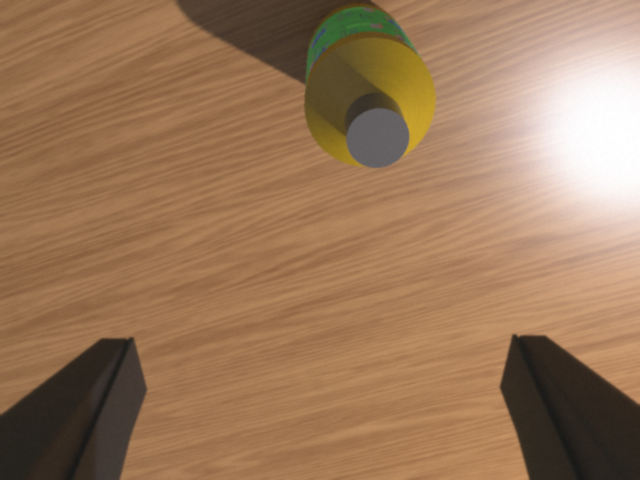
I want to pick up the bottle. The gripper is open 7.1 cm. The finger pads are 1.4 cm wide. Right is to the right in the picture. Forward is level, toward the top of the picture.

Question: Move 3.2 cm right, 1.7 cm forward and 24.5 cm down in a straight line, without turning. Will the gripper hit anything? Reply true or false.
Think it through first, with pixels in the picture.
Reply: Path of the gripper's tip: (323, 362) to (376, 25)
Height above the table: 30.0 cm to 5.5 cm
After 21.9 cm, the body of the gripper hits the bottle at (380, 108).
Answer: true
